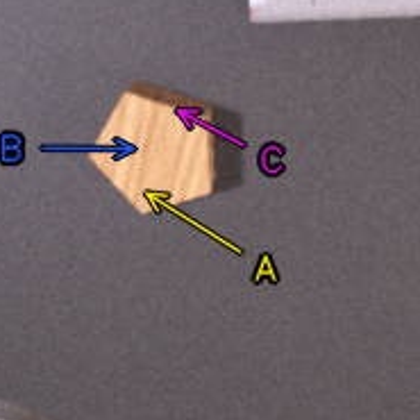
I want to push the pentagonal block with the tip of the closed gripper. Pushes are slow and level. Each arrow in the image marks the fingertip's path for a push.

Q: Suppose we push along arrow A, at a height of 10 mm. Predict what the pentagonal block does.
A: It slides, and turns clockwise by about 25° (seen from above).
